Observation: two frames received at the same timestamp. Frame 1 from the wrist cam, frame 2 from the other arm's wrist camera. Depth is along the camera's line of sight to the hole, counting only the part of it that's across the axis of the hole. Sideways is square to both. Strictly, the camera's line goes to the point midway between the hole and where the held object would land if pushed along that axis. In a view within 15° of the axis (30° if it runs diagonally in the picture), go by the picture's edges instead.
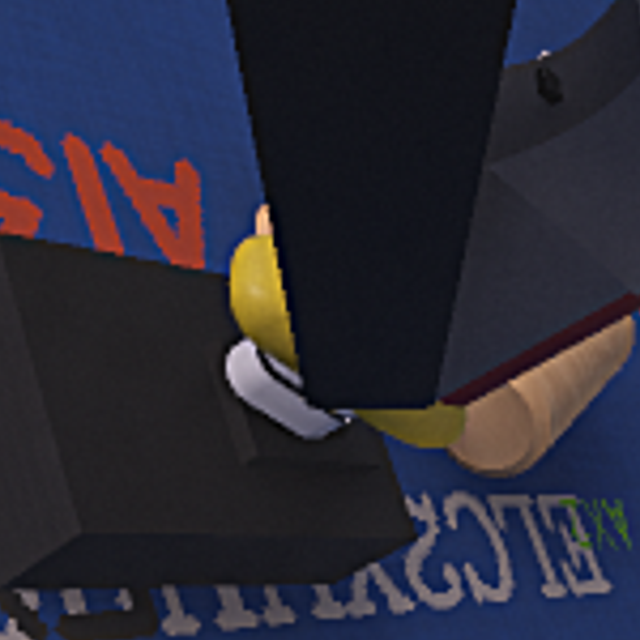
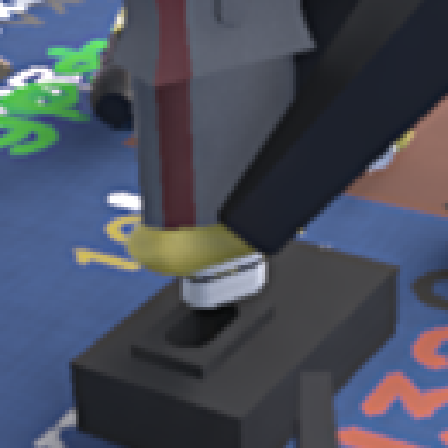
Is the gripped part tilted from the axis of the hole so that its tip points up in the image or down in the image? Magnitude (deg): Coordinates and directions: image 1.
0°

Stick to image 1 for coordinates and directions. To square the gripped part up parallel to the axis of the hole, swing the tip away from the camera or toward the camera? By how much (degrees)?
Toward, 2°

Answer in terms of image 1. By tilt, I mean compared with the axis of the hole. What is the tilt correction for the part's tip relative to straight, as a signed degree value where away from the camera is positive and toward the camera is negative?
-2°

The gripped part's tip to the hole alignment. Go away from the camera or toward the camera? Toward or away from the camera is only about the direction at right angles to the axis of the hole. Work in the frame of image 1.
Away

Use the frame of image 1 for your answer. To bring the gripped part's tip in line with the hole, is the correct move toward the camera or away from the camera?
Away

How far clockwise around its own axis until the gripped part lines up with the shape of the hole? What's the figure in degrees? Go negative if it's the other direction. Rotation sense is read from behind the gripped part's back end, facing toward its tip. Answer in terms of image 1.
-27

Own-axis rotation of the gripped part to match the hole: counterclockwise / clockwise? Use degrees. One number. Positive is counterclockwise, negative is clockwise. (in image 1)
+27
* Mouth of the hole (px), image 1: [303, 403]
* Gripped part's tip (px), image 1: [274, 394]
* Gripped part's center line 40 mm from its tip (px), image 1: [556, 220]
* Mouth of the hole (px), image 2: [203, 324]
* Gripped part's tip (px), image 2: [223, 291]
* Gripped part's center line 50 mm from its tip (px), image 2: [211, 14]
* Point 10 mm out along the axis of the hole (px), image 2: [200, 274]
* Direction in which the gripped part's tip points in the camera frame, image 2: [0.03, 0.84, 0.54]
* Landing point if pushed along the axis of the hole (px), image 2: [223, 302]
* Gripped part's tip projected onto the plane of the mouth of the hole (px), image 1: [260, 403]

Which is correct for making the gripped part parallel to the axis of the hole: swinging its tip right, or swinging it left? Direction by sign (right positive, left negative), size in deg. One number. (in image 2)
0

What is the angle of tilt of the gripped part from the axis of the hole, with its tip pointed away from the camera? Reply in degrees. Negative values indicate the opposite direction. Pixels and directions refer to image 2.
-2

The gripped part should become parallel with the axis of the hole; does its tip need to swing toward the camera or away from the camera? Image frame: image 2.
Away
